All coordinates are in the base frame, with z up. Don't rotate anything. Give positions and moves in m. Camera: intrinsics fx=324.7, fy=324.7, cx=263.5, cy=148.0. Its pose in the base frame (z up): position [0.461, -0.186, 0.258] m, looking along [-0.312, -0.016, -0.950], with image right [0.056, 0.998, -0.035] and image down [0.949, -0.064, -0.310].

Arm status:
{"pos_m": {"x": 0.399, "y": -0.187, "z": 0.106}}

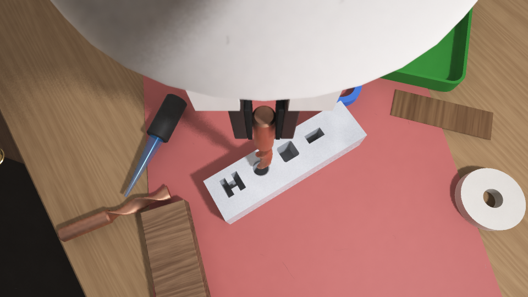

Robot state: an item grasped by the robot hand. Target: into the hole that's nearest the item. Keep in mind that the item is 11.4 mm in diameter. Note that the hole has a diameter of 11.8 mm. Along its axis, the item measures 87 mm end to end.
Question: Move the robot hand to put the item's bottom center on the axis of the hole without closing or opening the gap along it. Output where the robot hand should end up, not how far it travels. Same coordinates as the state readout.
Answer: {"x": 0.399, "y": -0.190, "z": 0.106}
